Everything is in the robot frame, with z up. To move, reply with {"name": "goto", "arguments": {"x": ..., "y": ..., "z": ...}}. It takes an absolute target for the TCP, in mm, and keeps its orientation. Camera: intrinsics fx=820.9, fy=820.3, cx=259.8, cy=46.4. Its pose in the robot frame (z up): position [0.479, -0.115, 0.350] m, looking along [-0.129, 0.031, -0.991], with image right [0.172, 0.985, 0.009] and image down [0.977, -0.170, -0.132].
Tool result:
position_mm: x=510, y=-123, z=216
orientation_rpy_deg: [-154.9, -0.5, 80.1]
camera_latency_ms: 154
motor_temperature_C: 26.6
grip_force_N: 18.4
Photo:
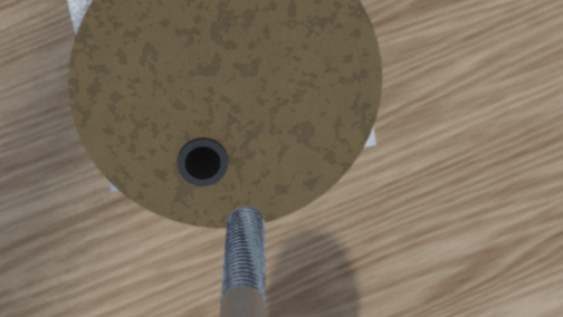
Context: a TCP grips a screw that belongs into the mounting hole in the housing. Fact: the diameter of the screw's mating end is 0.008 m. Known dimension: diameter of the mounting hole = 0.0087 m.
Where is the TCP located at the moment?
x=510, y=-123, z=216
